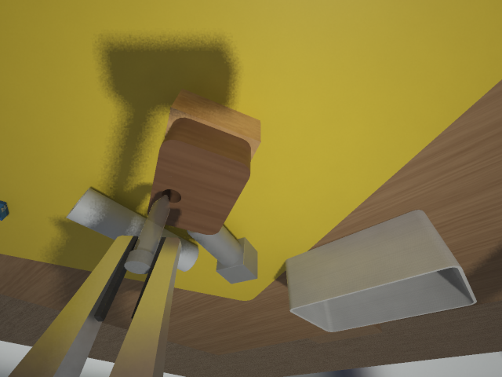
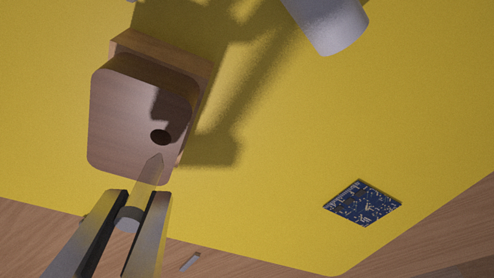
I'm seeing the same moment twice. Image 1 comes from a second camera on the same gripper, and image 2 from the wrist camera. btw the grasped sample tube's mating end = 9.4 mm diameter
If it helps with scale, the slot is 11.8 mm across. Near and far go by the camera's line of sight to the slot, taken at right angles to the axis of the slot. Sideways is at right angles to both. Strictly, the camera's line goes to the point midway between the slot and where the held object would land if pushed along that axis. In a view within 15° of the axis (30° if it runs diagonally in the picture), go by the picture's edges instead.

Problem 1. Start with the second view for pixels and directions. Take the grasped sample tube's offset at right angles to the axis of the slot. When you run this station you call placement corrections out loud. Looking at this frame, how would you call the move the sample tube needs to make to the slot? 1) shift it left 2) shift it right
1
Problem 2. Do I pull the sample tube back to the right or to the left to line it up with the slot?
left
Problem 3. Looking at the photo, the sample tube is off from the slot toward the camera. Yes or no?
No
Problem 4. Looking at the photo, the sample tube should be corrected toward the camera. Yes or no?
Yes
